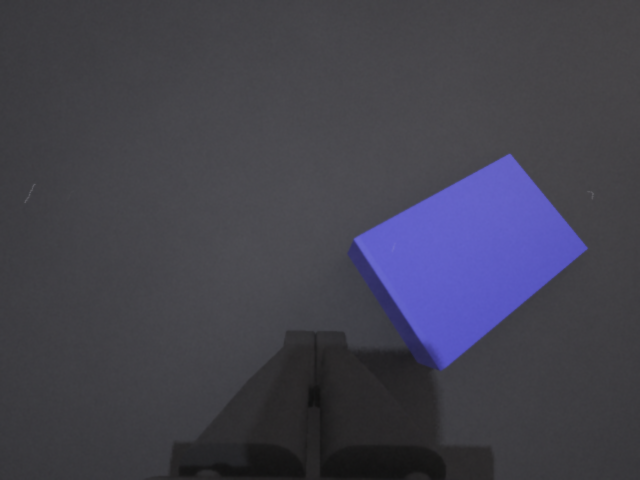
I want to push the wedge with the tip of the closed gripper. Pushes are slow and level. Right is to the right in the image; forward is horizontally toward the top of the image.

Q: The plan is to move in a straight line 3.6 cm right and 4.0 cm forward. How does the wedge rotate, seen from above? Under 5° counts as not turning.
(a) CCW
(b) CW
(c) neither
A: b

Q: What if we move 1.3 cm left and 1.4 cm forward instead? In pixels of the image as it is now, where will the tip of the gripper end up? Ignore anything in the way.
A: [276, 296]
